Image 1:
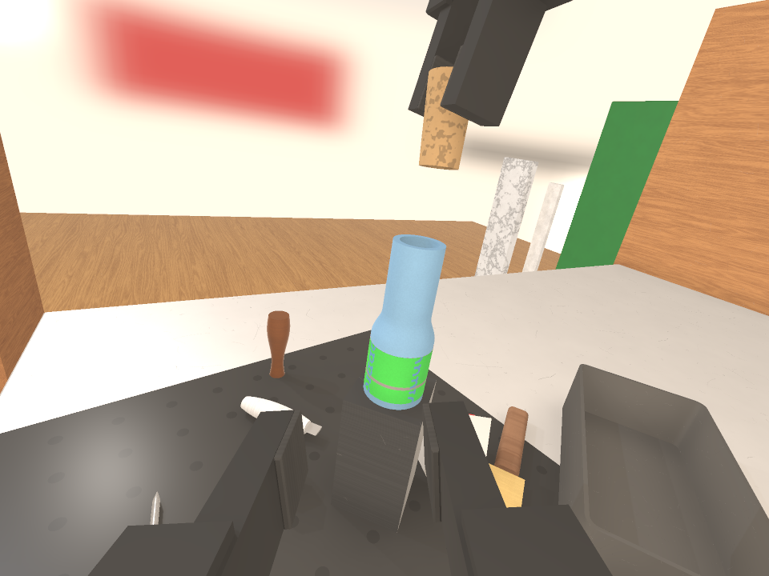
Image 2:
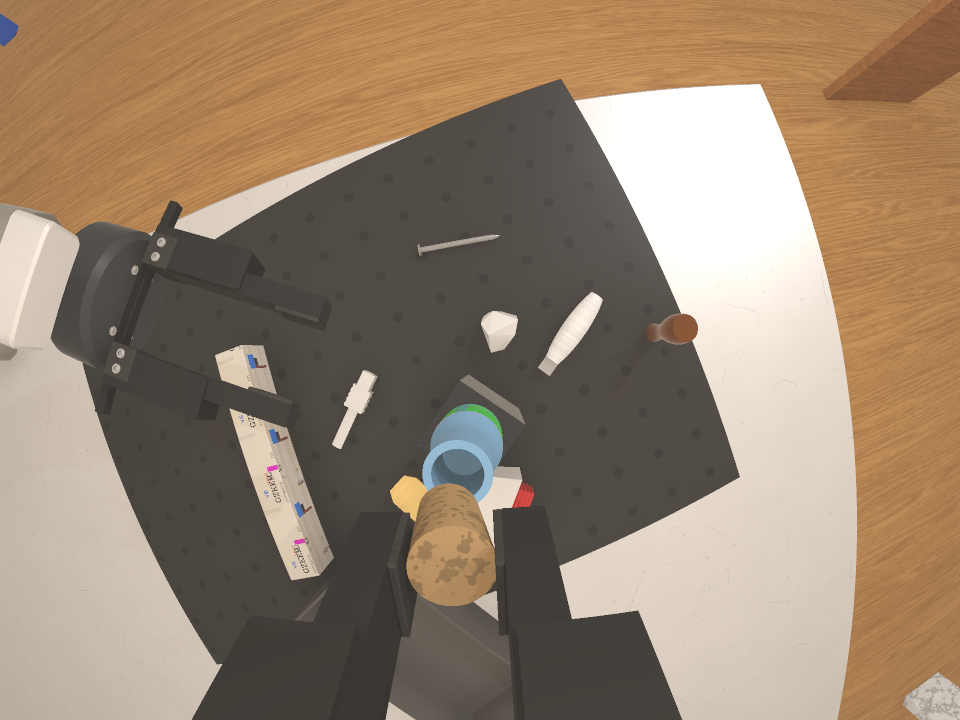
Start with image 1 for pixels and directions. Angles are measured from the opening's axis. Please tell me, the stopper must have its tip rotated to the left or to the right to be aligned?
To the left.
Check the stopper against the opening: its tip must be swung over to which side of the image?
Left
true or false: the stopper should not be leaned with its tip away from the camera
false
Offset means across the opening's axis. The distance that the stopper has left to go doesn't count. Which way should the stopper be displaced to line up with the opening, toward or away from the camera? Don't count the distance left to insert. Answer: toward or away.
toward
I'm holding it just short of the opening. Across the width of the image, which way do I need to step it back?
To the left.
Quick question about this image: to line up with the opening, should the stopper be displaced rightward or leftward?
It should be displaced leftward.
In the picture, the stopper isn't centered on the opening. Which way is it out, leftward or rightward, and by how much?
Rightward, 2.5 mm
